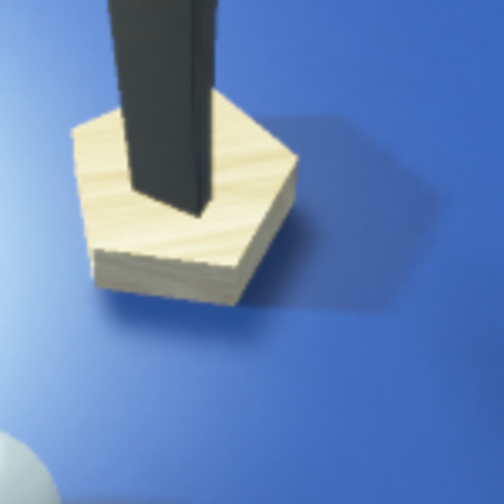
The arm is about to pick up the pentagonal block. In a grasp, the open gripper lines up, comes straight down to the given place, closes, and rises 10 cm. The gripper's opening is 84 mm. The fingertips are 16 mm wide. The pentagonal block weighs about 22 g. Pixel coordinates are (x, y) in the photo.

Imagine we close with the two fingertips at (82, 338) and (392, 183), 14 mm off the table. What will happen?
It slips out as the fingers close.
